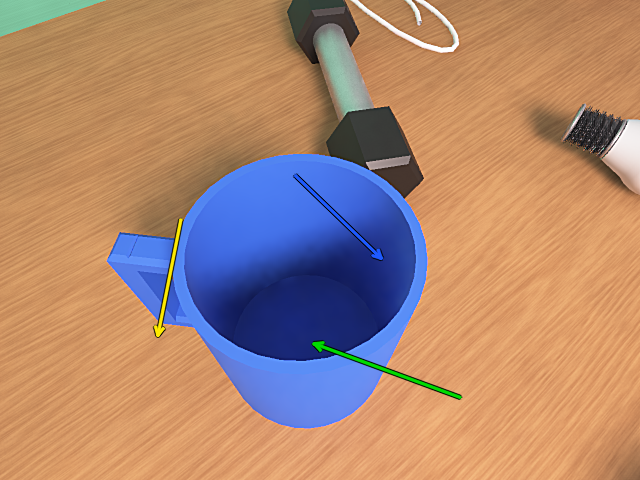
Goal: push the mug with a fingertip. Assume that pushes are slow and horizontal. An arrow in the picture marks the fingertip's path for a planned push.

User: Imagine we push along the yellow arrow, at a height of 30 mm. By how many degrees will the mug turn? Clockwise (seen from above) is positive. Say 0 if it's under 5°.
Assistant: -33
